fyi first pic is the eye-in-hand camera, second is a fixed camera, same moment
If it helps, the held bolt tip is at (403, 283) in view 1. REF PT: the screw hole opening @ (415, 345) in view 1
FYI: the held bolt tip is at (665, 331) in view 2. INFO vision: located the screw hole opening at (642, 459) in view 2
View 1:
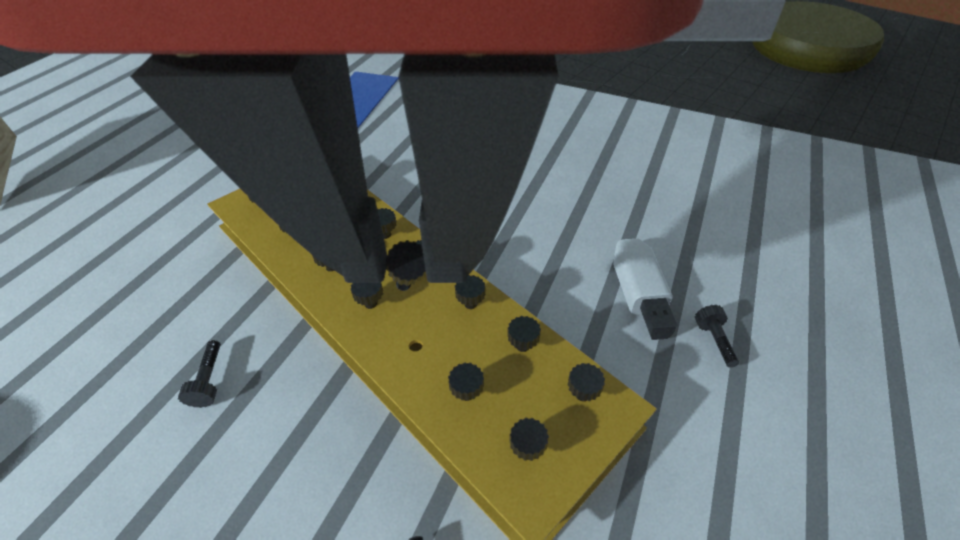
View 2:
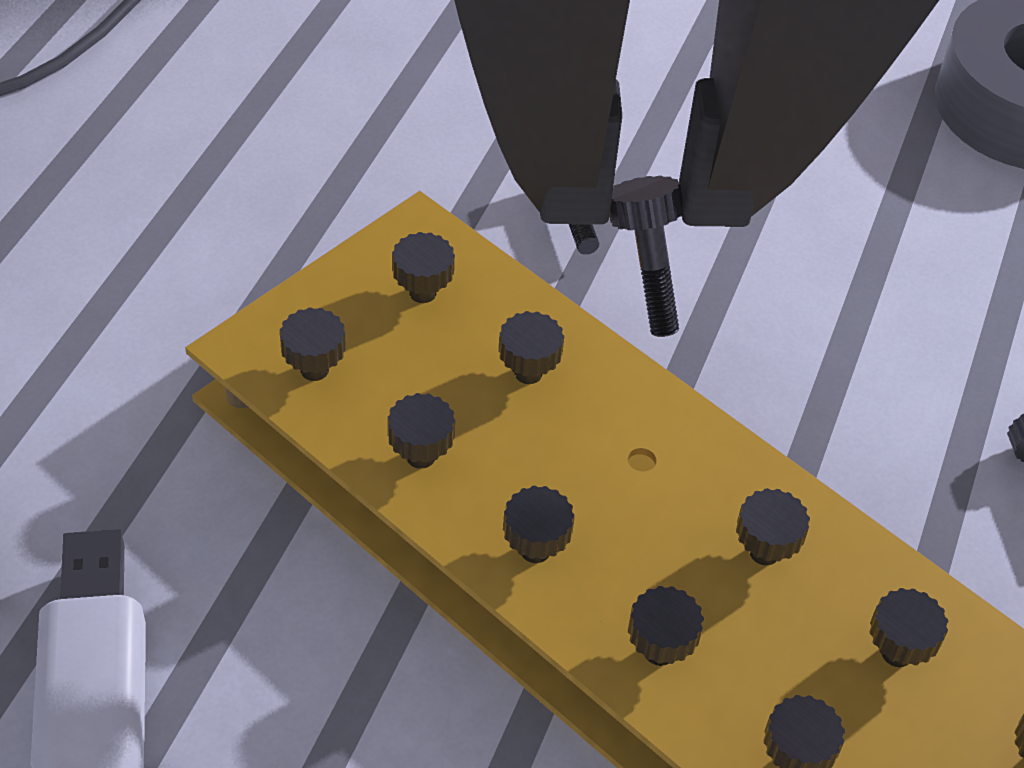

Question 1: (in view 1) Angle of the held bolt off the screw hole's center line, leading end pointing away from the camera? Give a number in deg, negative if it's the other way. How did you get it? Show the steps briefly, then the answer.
If it were straight, the held bolt would be seen about 42° from end-on
It's seen about 15° from end-on
Its rear end leans 42 - 15 = 27° towards the camera, so its leading end points away from the camera
So: 27
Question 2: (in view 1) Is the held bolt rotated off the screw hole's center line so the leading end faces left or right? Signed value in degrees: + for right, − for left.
-5
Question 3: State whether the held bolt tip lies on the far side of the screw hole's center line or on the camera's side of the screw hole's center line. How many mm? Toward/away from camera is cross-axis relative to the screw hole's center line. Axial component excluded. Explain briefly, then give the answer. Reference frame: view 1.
View 1: leading end at (403, 283), screw hole at (415, 345)
View 2: leading end at (665, 331), screw hole at (642, 459)
Let g be the gap along the axis, d the offset away from view 1's camera, and s the offset to the right in view 1
s ≈ 0.0 mm
In view 1 it looks 16.3 mm out along the axis: 0.58 g + 0.82 d = 16.3
In view 2 it looks 17.4 mm out along the axis: 0.61 g - 0.7 d - 0.36 s = 17.4
Solving: g = 28.3 mm, d = -0.2 mm
So: 0.2 mm to the camera's side
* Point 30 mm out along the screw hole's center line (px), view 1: (402, 279)
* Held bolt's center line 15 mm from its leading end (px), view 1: (406, 267)
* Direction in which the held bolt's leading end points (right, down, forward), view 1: [-0.21, 0.28, 0.94]
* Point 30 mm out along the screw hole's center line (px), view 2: (666, 322)
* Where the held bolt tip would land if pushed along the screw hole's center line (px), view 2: (641, 459)
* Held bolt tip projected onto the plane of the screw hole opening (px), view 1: (415, 345)
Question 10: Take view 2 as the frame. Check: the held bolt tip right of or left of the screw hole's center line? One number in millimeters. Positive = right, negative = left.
0.0
